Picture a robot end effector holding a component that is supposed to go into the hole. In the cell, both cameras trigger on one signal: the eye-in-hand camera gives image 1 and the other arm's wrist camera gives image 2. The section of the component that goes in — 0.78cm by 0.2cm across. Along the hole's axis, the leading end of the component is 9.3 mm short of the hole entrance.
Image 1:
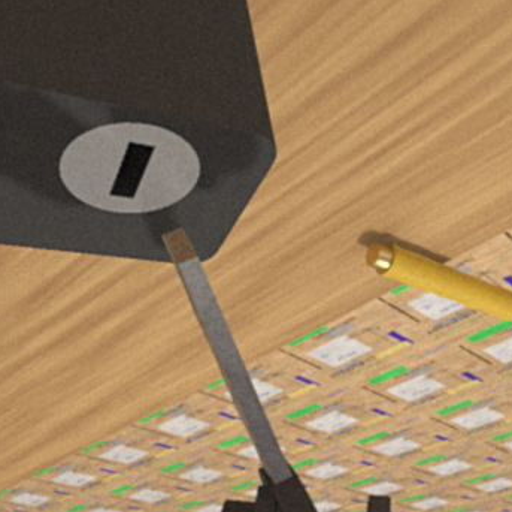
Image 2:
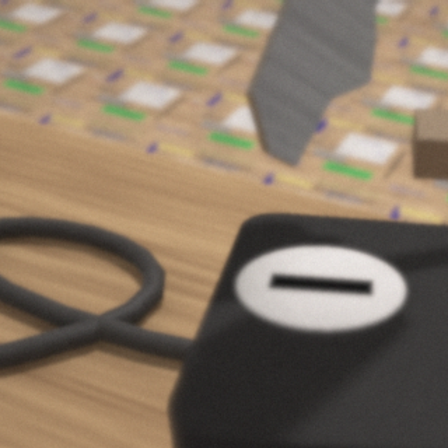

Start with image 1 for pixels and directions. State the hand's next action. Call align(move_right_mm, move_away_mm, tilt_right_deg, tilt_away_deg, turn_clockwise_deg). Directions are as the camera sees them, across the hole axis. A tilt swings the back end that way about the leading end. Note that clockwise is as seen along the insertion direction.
align(-3.1, 2.7, -17, -31, 23)
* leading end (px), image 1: (172, 231)
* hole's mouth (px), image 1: (131, 171)
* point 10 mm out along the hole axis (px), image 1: (142, 256)
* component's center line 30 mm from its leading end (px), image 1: (291, 505)
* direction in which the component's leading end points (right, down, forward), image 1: [-0.37, -0.89, -0.27]
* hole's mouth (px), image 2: (321, 284)
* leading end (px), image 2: (278, 159)
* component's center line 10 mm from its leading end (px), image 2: (334, 28)
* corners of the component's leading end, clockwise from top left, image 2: (261, 151), (269, 152), (296, 167), (287, 165)
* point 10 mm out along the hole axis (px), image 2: (325, 162)
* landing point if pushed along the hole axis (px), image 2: (280, 270)
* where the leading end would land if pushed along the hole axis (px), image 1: (160, 151)
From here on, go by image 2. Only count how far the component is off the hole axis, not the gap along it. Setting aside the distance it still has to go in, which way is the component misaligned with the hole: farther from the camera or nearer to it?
Farther
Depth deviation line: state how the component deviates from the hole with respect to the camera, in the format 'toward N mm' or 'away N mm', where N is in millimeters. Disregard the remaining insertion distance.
away 2.3 mm
